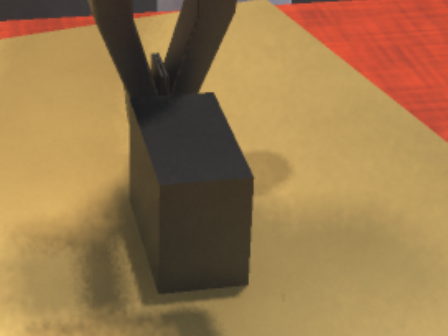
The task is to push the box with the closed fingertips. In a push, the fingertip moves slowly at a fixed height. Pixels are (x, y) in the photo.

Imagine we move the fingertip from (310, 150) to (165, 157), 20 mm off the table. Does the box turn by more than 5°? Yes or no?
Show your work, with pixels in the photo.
In the photo, it goes mostly left.
The center of mass is at (187, 188). Projected to the push's height, it's at (186, 194).
The push's line passes above the center of mass.
Pushing left, above the center of mass, turns it counterclockwise.
Answer: Yes
